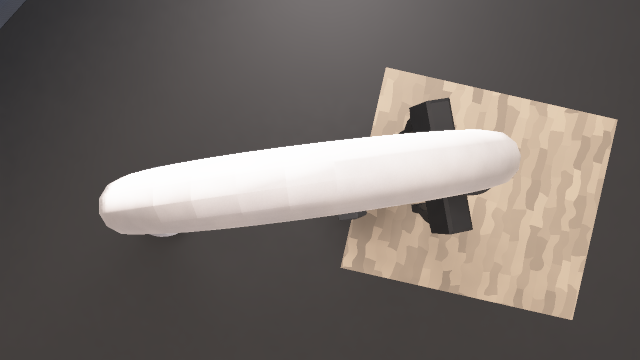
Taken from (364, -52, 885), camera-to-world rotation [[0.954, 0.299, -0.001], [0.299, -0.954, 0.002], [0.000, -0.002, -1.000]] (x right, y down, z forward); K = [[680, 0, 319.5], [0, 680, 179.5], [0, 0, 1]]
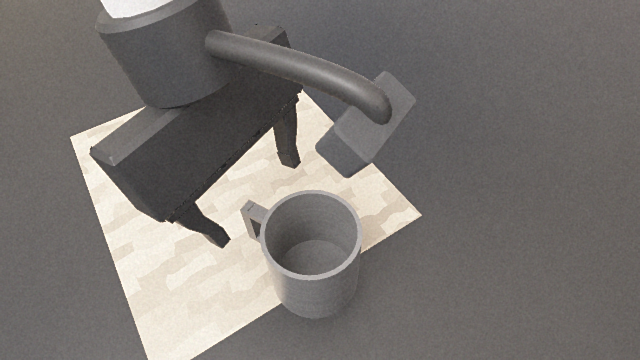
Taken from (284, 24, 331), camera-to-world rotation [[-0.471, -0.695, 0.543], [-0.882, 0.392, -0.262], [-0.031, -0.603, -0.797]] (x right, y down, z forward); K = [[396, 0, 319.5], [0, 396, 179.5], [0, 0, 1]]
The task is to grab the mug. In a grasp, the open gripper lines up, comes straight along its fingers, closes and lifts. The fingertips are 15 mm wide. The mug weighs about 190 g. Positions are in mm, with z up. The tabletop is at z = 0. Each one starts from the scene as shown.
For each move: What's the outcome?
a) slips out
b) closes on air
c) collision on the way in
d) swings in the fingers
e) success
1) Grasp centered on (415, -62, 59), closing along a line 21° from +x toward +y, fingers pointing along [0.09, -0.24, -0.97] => c
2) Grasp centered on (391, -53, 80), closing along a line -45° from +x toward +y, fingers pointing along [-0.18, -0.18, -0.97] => a
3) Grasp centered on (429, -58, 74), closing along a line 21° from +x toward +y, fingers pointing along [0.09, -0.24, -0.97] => a
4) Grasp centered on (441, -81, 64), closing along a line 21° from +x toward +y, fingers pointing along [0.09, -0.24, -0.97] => b
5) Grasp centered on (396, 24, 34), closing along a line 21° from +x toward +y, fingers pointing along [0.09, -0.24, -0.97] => b
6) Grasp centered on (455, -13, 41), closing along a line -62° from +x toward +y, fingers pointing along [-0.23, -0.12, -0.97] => e
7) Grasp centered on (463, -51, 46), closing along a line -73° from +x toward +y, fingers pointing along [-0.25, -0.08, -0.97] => c
